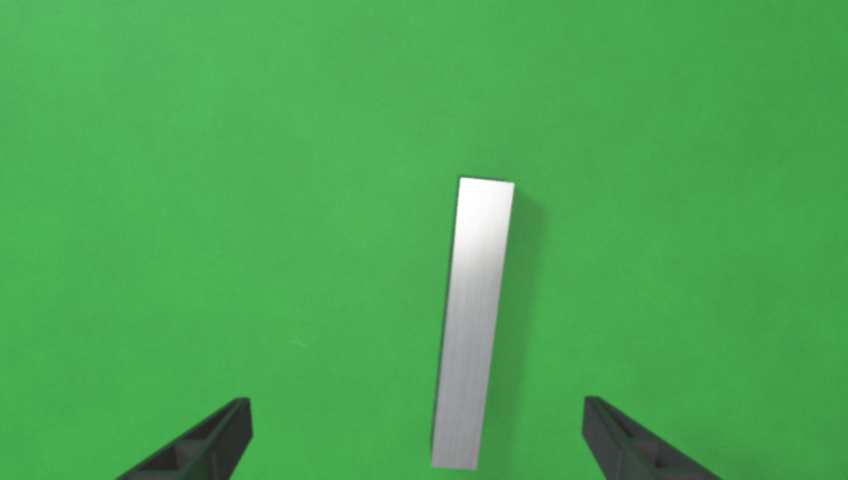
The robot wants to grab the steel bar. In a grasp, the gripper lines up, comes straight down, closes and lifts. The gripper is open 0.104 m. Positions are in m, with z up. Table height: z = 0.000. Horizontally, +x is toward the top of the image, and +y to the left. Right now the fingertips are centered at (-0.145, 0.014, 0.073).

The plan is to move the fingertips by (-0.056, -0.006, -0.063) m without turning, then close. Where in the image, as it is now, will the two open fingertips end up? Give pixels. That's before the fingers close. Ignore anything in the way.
(321, 443) and (541, 442)

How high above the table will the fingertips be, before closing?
0.010 m

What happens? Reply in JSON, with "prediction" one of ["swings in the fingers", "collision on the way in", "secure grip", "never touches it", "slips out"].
{"prediction": "swings in the fingers"}
